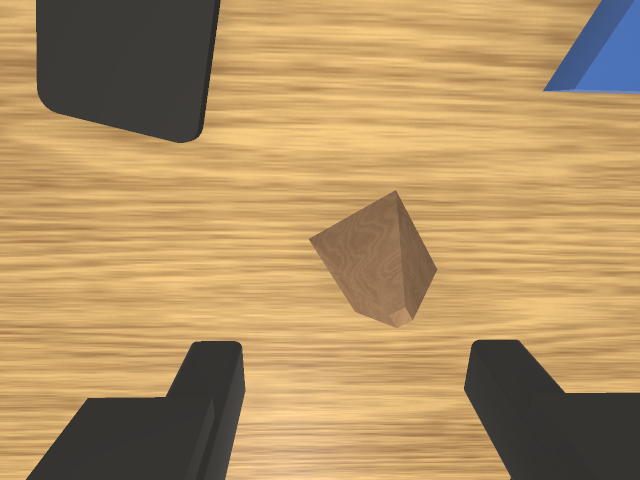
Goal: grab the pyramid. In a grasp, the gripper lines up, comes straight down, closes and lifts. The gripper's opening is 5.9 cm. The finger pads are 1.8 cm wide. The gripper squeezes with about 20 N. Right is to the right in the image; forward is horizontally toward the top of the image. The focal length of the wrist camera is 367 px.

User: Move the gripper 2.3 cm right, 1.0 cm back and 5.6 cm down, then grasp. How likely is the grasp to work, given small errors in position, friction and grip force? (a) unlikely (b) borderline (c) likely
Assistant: b

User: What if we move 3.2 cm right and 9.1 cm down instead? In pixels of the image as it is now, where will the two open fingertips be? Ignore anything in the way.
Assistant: (340, 243) and (457, 243)

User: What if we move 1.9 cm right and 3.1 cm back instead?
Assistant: (316, 449) and (513, 446)

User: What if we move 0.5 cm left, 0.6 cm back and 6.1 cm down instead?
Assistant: (258, 281) and (395, 281)

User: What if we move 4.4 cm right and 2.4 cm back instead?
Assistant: (403, 430) and (602, 428)

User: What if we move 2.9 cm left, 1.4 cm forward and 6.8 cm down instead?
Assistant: (201, 232) and (340, 233)

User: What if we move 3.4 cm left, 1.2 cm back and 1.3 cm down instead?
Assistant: (142, 372) and (334, 371)
